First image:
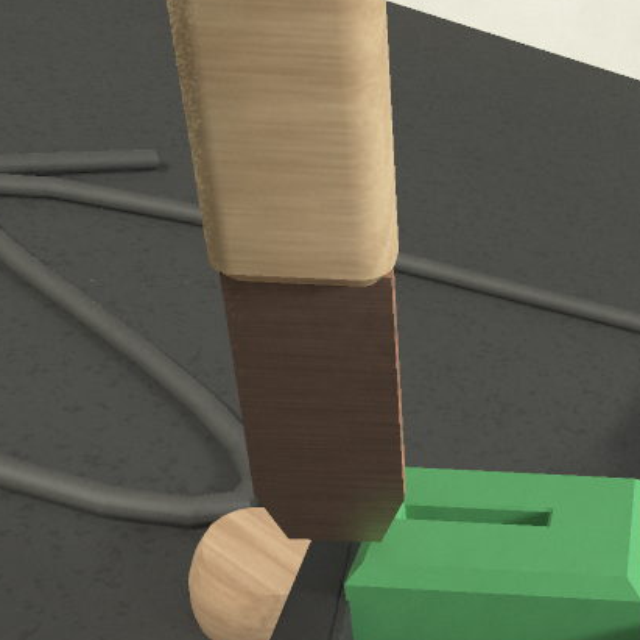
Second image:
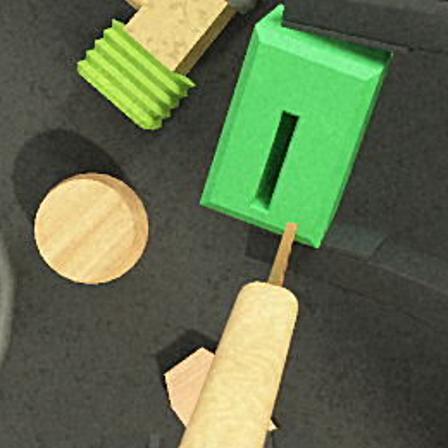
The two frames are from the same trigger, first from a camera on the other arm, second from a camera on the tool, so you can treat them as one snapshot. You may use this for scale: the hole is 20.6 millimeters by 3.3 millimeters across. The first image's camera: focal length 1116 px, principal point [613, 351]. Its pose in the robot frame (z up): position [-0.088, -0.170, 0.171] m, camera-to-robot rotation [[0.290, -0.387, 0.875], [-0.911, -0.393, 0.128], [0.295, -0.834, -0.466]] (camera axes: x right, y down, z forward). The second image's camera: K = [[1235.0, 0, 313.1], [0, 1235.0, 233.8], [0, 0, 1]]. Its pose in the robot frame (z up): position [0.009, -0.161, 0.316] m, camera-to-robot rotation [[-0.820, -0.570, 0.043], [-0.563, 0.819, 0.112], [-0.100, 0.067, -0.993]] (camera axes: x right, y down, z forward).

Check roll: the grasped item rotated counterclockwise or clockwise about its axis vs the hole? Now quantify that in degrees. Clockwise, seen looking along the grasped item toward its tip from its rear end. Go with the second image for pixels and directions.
counterclockwise, 5 degrees

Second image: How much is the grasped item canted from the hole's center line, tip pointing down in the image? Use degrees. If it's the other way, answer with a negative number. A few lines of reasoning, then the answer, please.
Tip at [285, 254]
50 mm back along its center line: [253, 355]
If it were straight, that would be at [226, 361]
The difference has a component of 7.3 px up in the image
At about 5.55 px/mm, that's 7.3 / 5.55 = 1.3 mm
Its rear end leans asin(1.3 / 50) = 1° that way, so its tip points down in the image
Final answer: 1

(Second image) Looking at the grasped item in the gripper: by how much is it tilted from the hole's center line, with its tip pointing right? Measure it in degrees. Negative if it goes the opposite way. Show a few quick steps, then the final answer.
Tip at [285, 254]
50 mm back along its center line: [253, 355]
If it were straight, that would be at [226, 361]
The difference has a component of 26.9 px right
At about 5.99 px/mm, that's 26.9 / 5.99 = 4.5 mm
Its rear end leans asin(4.5 / 50) = 5° that way, so its tip points left
Final answer: -5

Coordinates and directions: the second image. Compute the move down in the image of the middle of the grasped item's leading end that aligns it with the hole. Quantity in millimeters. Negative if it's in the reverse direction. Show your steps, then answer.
Tip at [285, 254], hole at [274, 162]
Gap along the axis ≈ 0.9 mm
Pushed straight in, it lands at [286, 253]
Its miss has a component of 90.1 px down in the image
Scale that way ≈ 4.75 px/mm
Offset = 90.1 / 4.75 = 19.0 mm
Final answer: -19.0

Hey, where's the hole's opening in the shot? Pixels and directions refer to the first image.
[474, 512]

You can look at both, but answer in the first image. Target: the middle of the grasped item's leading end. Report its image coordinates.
[335, 538]

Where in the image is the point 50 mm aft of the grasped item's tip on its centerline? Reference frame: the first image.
[299, 198]

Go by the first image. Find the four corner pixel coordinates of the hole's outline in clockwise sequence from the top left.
[404, 501], [549, 509], [546, 524], [399, 516]

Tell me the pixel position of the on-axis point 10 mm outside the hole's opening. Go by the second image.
[264, 177]

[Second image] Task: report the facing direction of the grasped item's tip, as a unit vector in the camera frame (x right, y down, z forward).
[0.08, -0.31, 0.95]

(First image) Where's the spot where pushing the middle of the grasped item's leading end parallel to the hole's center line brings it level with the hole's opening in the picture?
[336, 543]

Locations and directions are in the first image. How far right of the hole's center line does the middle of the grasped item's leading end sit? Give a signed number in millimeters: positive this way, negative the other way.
-18.9
